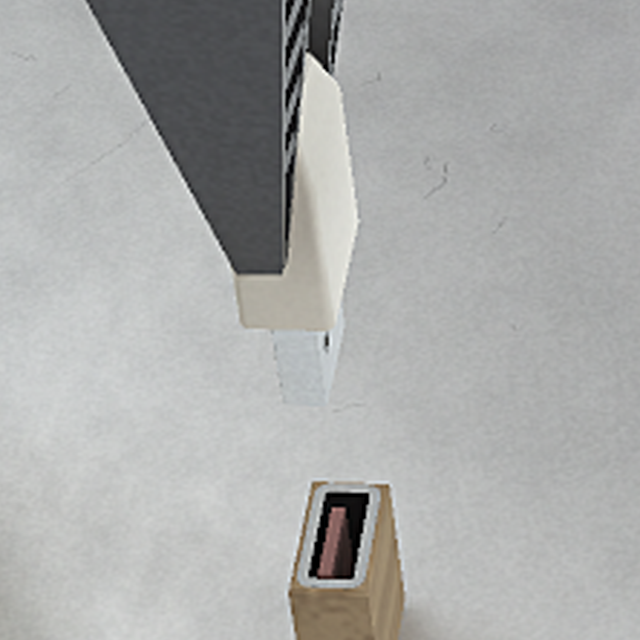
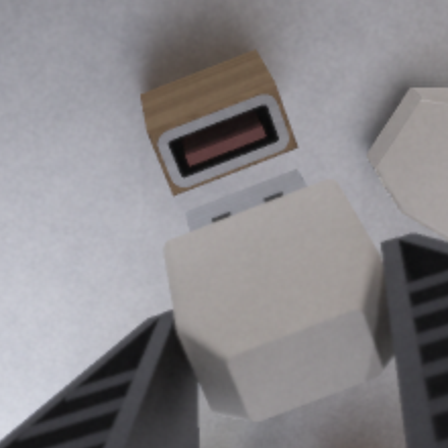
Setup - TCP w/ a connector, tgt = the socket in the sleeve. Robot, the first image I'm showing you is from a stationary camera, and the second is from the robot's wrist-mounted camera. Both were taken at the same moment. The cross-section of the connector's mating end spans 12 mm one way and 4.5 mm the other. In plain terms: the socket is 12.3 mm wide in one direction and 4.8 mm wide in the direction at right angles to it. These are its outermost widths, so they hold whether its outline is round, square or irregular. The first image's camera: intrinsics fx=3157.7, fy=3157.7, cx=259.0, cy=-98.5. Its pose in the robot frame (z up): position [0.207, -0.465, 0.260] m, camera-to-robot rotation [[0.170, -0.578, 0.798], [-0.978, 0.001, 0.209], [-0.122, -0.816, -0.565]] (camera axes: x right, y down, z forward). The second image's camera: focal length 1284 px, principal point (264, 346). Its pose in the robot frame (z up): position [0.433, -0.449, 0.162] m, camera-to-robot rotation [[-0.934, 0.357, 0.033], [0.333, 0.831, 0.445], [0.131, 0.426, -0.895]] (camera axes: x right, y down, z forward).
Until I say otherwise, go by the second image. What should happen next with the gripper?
It's lined up and straight, so slide it straight in.
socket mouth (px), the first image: (339, 535)
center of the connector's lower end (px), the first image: (314, 365)
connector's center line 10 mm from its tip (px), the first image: (303, 290)
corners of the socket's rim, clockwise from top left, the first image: (325, 491), (370, 493), (353, 580), (307, 578)
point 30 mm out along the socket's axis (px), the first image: (306, 322)
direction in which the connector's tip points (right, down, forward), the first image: [0.12, 0.82, 0.57]
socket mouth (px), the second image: (223, 141)
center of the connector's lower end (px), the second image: (248, 209)
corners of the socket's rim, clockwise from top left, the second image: (166, 141), (266, 102), (280, 140), (182, 178)
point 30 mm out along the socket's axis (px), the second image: (256, 230)
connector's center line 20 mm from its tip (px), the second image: (276, 286)
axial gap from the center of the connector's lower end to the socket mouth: 24.3 mm
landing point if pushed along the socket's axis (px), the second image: (223, 140)
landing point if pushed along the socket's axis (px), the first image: (340, 535)
